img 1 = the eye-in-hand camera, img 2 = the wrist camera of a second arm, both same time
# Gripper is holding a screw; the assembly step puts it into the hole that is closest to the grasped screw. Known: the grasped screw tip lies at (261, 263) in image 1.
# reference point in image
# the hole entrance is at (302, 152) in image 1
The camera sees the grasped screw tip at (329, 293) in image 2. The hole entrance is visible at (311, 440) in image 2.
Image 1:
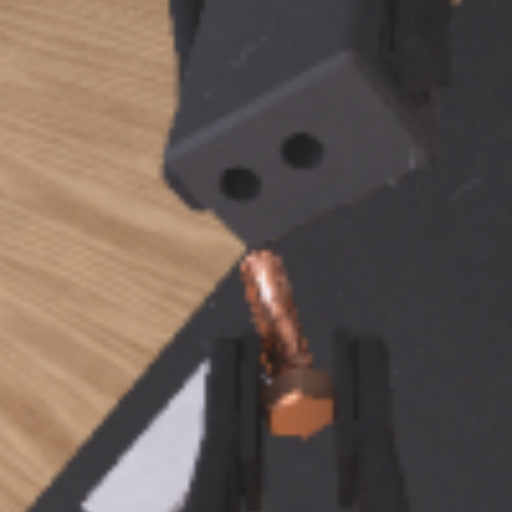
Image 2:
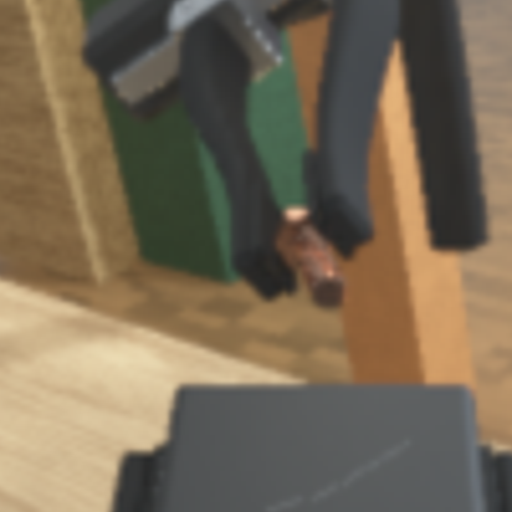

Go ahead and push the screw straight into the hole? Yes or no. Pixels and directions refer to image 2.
No. Tilt the screw's tail end 10 degrees to the right and 15 degrees nearer to the camera, pivoting on its tip. Shift the screw 1.8 mm to the left and 3.6 mm further from the camera. Then push it straight in.
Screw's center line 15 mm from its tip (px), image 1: (282, 343)
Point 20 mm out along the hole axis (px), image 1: (291, 233)
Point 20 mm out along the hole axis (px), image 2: (315, 347)
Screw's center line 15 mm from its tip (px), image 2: (314, 258)
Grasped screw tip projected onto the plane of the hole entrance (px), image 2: (325, 421)
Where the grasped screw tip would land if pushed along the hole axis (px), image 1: (280, 142)

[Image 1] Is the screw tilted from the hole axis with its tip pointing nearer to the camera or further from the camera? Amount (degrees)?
3 degrees nearer

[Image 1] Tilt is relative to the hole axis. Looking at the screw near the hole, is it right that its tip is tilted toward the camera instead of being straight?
Yes
